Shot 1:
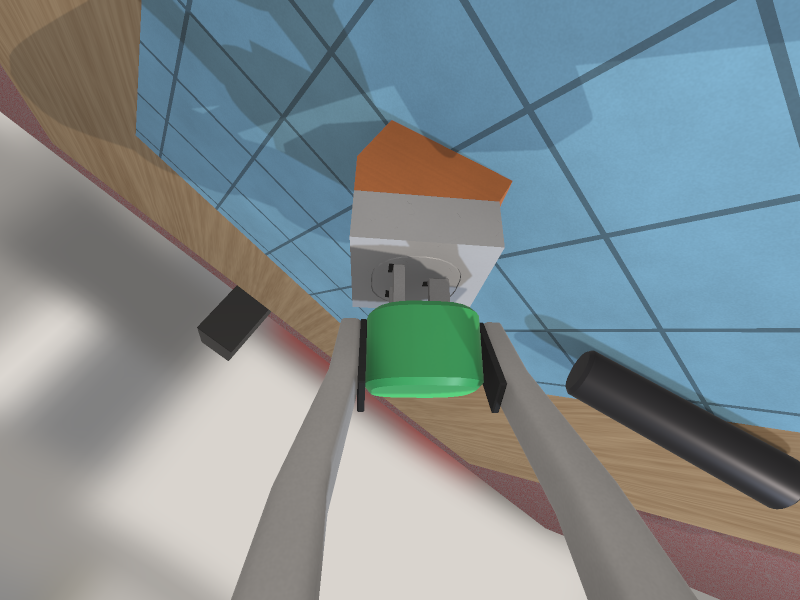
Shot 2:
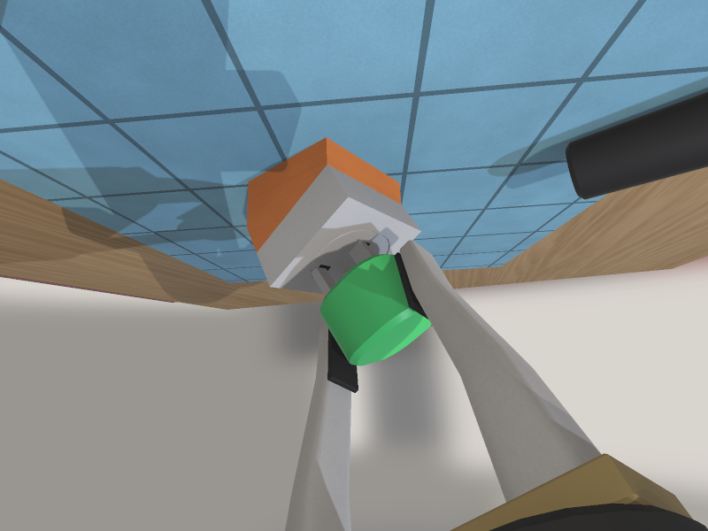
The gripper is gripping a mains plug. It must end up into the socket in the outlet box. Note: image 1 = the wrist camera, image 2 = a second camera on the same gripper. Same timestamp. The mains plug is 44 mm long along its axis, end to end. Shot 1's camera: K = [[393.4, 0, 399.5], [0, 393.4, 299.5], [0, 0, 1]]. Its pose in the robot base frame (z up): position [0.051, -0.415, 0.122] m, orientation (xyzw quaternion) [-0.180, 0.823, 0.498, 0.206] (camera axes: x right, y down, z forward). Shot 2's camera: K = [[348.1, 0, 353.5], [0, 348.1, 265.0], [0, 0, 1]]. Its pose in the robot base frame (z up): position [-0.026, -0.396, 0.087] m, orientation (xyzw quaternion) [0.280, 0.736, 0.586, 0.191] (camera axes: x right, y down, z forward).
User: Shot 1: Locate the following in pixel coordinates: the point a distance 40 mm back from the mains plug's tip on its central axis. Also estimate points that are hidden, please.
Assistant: (421, 379)
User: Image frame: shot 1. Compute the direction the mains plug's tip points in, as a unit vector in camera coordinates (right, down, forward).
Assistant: [0.00, -0.94, 0.34]
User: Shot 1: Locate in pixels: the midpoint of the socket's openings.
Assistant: (414, 283)
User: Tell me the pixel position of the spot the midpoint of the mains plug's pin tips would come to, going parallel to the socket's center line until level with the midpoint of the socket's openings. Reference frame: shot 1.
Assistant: (419, 276)
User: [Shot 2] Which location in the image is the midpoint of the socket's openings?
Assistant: (351, 259)
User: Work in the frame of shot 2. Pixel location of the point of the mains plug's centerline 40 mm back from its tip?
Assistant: (395, 328)
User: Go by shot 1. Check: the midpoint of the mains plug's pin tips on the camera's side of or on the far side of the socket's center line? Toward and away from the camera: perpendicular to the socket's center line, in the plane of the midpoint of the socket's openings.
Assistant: camera's side
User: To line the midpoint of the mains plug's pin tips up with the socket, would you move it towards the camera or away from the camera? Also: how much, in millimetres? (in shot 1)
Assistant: away, 6.2 mm
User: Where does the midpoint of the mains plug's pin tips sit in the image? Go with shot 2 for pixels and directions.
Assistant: (345, 257)
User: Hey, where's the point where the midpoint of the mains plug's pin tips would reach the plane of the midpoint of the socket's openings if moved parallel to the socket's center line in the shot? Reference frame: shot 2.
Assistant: (344, 255)
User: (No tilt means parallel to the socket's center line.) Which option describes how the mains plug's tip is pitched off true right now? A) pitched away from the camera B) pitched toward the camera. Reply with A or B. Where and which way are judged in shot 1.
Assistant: B
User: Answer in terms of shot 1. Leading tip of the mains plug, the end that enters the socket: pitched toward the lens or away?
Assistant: Toward the lens
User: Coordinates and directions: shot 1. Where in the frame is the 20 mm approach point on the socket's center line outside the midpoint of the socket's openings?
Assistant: (414, 327)
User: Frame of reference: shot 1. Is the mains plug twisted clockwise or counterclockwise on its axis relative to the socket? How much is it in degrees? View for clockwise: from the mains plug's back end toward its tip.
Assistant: 0°
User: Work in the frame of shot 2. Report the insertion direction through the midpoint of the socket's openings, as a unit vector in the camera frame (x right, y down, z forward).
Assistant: [-0.43, -0.74, 0.51]
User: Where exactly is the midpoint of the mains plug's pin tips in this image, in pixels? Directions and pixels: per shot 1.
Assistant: (419, 279)
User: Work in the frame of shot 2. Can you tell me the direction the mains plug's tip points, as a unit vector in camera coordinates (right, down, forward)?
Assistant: [-0.52, -0.73, 0.44]
